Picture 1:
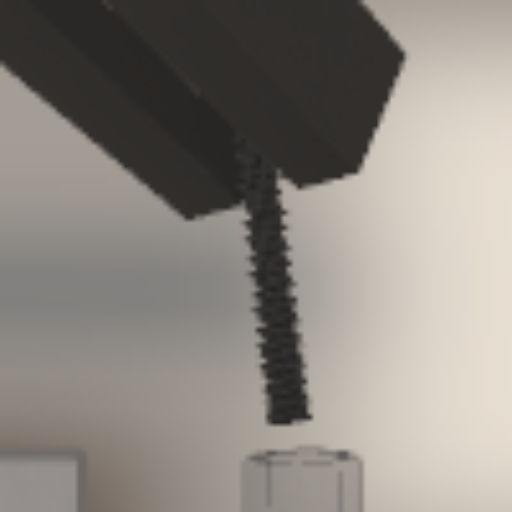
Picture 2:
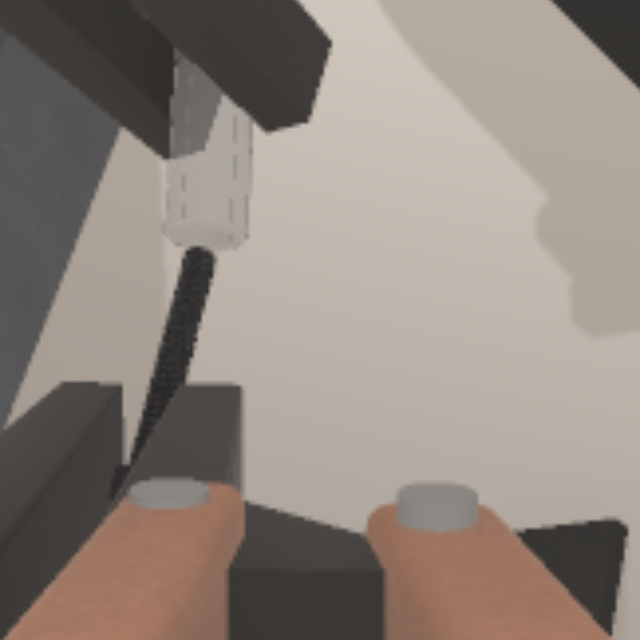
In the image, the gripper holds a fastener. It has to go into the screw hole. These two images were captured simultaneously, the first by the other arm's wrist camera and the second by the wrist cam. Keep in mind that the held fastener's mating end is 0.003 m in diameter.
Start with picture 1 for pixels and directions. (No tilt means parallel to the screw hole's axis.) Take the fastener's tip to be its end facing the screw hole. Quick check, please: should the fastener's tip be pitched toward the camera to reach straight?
Yes
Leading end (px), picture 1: (289, 421)
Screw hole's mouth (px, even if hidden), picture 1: (302, 456)
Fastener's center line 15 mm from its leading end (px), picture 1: (260, 180)
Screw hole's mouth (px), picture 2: (206, 238)
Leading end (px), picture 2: (200, 255)
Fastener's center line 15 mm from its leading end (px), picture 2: (163, 401)
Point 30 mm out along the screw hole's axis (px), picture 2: (187, 577)
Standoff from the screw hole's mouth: 2.1 mm
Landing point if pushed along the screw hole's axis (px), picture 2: (202, 233)
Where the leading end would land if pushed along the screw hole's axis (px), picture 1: (290, 454)
